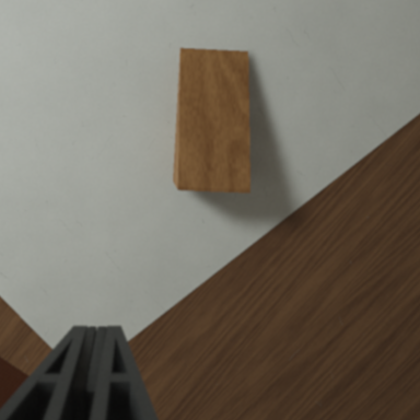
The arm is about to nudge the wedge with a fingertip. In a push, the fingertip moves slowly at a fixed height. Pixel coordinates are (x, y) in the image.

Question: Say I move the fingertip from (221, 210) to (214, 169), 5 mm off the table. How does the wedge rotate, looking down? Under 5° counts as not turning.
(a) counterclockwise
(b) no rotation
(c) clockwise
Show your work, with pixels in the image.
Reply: In the image, it goes mostly up.
The center of mass is at (210, 137).
The push's line passes through the center of mass.
Pushing up, through the center of mass, slides it with almost no turn.
Answer: b
